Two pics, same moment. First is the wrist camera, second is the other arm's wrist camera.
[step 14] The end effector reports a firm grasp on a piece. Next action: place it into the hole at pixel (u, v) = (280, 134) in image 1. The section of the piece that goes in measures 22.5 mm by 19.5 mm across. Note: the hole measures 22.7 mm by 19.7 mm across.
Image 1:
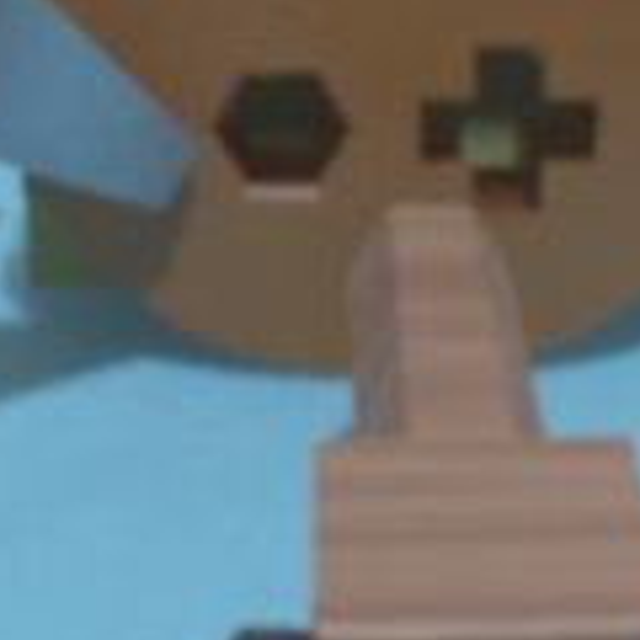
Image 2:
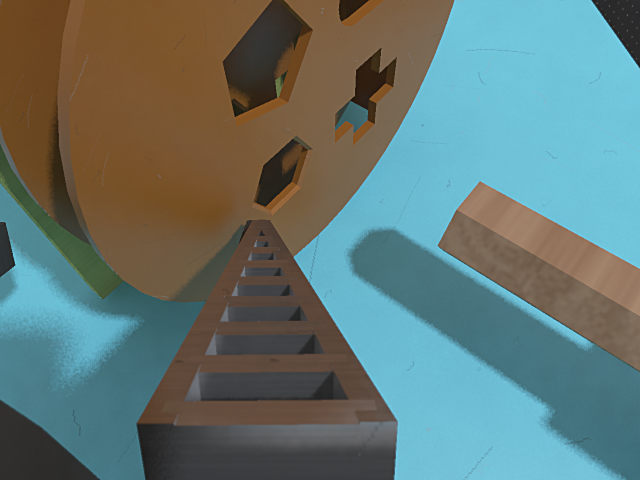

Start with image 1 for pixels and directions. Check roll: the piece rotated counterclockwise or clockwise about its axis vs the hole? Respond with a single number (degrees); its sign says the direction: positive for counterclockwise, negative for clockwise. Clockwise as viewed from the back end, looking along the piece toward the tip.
0
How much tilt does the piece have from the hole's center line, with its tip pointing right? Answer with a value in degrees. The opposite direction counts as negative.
0
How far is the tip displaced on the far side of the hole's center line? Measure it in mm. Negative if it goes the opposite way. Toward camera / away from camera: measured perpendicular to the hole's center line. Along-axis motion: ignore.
6.3
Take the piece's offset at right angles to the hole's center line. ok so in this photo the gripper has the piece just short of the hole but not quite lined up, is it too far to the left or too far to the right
too far to the right
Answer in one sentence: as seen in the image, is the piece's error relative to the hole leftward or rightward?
Its error is rightward.
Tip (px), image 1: x=428, y=270
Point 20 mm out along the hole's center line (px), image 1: x=277, y=177
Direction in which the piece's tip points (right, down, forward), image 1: [-0.01, -0.33, 0.94]
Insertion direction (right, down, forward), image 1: [-0.01, -0.33, 0.94]
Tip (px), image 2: x=460, y=217
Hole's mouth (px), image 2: x=283, y=177
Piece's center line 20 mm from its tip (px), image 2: x=529, y=257
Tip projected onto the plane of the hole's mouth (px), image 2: x=334, y=143
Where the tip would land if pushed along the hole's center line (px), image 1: x=414, y=166
